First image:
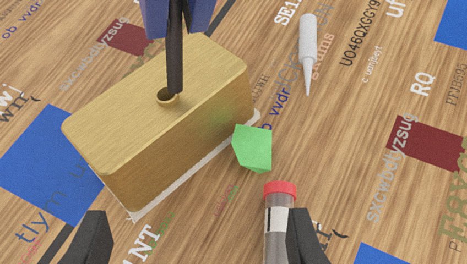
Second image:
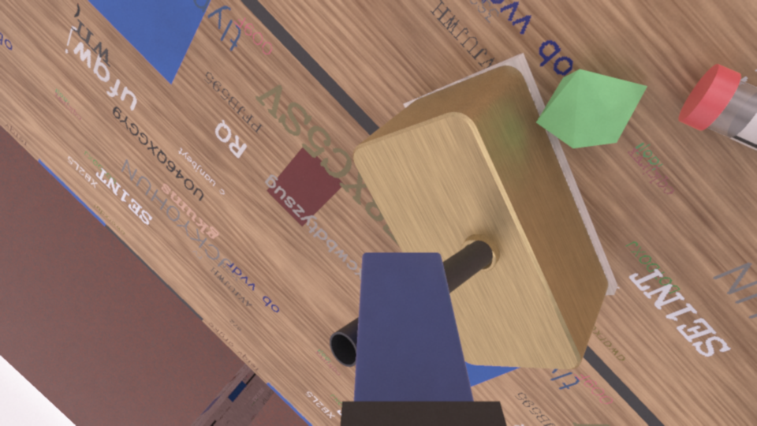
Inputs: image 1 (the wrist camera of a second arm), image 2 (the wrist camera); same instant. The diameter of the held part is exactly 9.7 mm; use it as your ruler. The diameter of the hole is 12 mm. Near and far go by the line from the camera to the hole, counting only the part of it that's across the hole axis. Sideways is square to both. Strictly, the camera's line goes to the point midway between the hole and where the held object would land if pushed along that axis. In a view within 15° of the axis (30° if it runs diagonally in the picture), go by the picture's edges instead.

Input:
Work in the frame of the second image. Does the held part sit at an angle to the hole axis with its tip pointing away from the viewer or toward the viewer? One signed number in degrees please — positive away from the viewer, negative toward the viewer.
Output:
11

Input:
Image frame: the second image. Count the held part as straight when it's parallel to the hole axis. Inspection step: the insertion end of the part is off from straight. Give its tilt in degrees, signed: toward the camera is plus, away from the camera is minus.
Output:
-11°

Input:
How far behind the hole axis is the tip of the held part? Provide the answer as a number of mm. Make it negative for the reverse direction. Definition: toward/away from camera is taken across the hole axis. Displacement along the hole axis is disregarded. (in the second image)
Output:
-7.5

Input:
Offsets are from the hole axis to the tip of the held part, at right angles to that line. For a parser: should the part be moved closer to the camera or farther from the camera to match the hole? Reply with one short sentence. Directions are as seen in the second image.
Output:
It should be moved farther from the camera.
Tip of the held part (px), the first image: (175, 88)
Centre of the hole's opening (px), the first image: (166, 93)
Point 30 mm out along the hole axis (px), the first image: (151, 58)
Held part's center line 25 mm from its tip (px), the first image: (174, 54)
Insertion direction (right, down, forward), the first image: [0.15, 0.58, 0.80]
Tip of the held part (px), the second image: (480, 253)
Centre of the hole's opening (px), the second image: (477, 256)
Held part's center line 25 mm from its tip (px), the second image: (445, 277)
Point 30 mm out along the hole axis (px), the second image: (442, 307)
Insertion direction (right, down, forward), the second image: [0.52, -0.52, 0.68]
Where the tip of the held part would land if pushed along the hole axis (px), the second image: (486, 245)
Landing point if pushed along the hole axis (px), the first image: (177, 94)

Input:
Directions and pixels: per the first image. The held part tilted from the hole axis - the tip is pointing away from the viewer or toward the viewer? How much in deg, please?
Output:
4 degrees toward

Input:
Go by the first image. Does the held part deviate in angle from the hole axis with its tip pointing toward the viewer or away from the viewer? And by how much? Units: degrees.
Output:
4 degrees toward

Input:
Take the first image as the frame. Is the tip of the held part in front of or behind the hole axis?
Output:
In front

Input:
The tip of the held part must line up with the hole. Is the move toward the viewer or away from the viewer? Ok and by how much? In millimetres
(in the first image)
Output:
3.9 mm away
